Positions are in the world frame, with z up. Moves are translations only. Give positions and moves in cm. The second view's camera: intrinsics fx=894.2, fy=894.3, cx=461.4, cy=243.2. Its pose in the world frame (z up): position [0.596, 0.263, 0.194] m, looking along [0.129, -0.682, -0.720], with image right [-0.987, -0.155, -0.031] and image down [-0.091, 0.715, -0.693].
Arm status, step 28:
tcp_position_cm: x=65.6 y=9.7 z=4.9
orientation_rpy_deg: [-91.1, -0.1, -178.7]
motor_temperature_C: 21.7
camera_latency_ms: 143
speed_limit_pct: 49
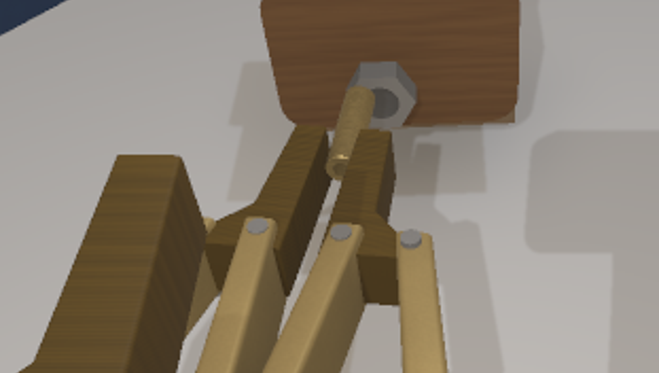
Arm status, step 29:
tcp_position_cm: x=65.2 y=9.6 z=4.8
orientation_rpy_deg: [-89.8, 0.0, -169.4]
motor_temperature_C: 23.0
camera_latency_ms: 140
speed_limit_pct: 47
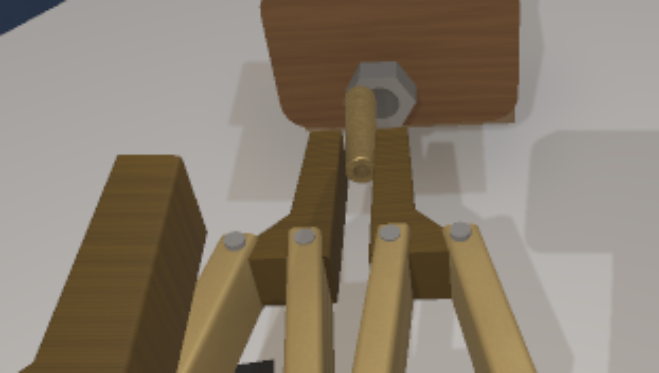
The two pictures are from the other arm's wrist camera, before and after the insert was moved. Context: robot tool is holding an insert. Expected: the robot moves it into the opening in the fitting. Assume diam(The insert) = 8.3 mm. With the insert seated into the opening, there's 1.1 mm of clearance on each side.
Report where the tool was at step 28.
x=65.6 y=9.7 z=4.9
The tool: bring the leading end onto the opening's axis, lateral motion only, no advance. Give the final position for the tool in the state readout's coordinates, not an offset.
x=64.7 y=9.5 z=4.3
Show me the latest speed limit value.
47%
